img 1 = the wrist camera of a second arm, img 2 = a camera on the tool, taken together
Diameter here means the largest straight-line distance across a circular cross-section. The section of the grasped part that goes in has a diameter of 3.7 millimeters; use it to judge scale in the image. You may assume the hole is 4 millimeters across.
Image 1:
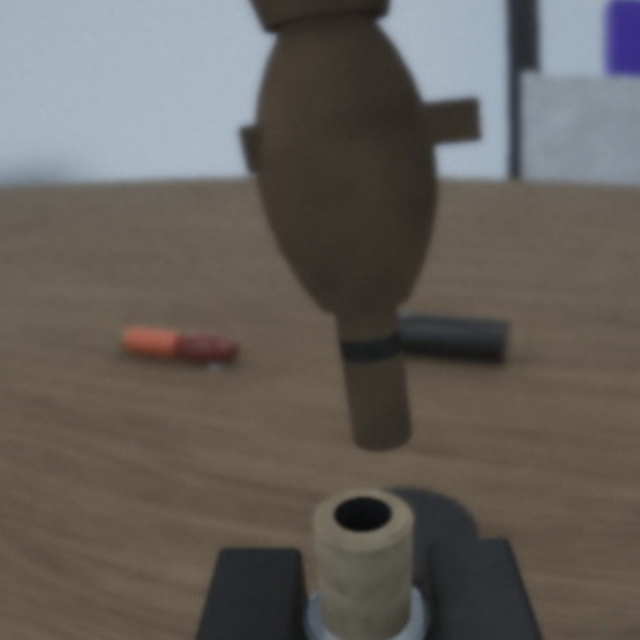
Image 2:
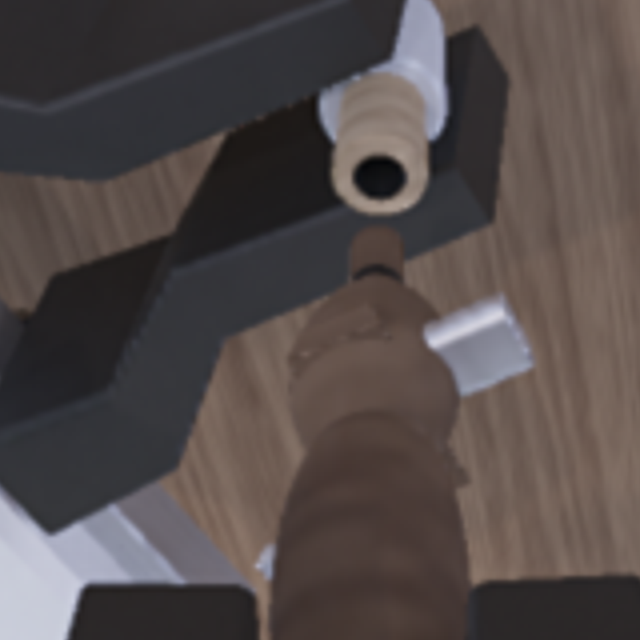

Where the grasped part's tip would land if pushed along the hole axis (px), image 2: [380, 196]
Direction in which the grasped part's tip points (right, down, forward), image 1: [0.14, 0.95, 0.29]
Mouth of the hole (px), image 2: [379, 177]
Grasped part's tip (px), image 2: [377, 248]
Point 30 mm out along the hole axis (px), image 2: [365, 465]
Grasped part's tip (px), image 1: [382, 437]
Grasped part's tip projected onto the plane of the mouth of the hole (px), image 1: [384, 520]
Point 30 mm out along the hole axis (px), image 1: [344, 43]
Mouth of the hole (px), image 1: [362, 513]
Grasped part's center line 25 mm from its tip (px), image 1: [325, 20]
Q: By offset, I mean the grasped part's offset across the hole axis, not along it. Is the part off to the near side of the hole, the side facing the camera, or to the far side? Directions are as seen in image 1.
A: near
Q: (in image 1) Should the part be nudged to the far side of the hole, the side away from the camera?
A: Yes
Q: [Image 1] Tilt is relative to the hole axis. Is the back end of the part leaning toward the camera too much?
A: No
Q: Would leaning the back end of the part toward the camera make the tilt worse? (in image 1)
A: No
